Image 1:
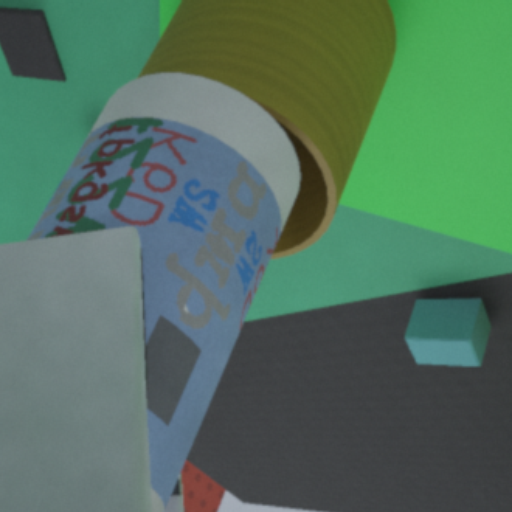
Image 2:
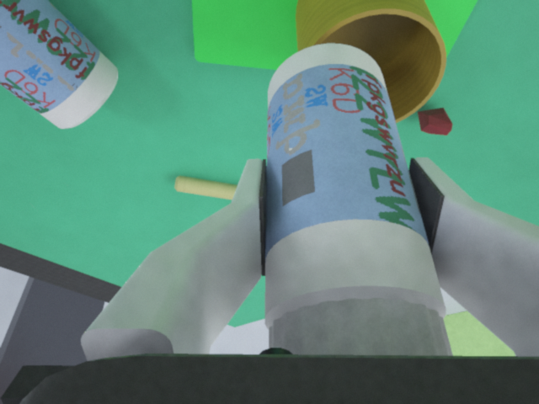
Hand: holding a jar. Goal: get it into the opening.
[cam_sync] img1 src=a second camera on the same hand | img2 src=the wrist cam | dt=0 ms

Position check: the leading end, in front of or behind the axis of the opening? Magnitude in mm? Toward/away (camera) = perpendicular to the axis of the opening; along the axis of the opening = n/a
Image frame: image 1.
17.5 mm in front

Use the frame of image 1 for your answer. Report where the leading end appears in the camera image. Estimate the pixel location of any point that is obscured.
(199, 153)

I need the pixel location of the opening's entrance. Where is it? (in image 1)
(215, 182)

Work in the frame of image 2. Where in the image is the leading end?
(324, 92)

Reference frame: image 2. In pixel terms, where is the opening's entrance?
(370, 79)

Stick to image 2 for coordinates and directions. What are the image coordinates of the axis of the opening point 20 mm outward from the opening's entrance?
(379, 114)

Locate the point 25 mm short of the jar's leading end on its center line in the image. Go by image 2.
(330, 141)

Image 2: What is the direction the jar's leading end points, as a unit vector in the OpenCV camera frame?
[0.01, -0.81, 0.59]

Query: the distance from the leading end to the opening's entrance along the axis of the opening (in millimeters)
9.2

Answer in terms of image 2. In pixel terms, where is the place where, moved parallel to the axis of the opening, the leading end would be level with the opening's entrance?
(322, 77)

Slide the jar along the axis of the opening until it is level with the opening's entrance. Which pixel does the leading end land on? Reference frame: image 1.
(216, 120)

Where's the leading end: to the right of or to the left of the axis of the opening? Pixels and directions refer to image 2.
left

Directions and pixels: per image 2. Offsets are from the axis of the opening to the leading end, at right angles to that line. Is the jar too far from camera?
No
